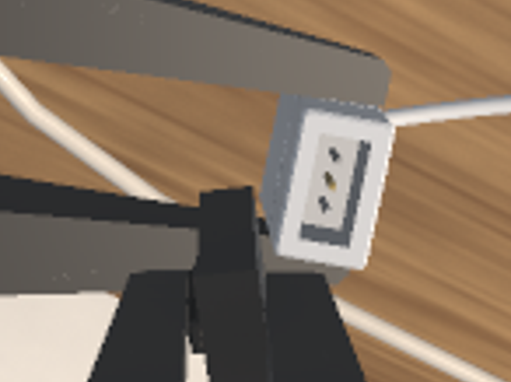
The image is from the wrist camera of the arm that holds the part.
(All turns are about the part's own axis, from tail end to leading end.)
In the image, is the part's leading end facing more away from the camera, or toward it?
Away
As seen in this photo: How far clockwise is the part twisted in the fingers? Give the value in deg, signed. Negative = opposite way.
-7
